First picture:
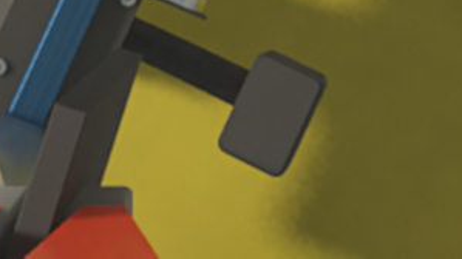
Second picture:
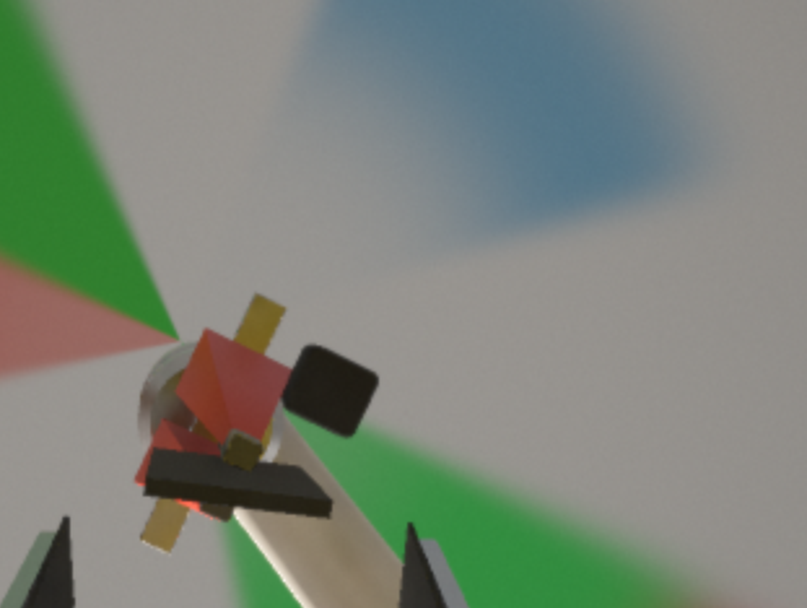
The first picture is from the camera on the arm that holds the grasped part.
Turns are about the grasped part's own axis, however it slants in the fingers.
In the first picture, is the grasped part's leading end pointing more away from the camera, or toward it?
away

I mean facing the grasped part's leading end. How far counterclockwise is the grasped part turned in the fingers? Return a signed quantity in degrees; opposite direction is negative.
17.6

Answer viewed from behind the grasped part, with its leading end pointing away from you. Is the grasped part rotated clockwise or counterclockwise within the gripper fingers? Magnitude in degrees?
17.6° clockwise

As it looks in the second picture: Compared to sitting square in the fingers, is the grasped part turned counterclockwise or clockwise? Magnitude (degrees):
17.6° counterclockwise

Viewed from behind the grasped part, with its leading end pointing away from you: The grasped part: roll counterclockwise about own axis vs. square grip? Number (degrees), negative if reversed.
-17.6
